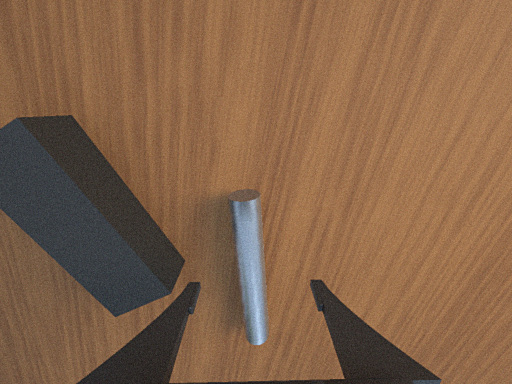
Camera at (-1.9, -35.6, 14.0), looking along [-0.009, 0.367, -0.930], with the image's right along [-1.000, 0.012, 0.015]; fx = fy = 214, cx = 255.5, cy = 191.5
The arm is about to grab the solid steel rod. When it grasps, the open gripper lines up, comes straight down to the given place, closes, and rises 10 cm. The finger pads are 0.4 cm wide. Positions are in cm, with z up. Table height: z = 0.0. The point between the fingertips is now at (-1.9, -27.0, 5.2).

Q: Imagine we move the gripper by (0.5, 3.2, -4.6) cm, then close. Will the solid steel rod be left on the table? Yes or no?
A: No

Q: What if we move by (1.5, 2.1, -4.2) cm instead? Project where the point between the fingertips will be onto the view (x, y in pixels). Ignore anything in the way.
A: (235, 262)

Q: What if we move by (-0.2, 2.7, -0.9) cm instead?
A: (258, 305)

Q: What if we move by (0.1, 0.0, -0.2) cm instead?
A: (253, 280)

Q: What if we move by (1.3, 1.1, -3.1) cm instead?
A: (236, 261)

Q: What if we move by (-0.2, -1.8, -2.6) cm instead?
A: (258, 228)

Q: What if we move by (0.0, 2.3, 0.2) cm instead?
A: (256, 317)

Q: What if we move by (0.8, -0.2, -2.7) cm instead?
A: (242, 249)
